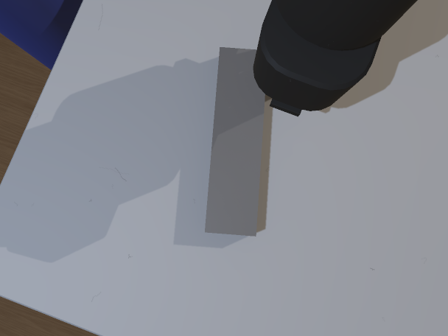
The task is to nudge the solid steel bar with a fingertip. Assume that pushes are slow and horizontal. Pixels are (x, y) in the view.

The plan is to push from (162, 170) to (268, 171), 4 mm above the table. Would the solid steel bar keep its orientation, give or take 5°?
No.
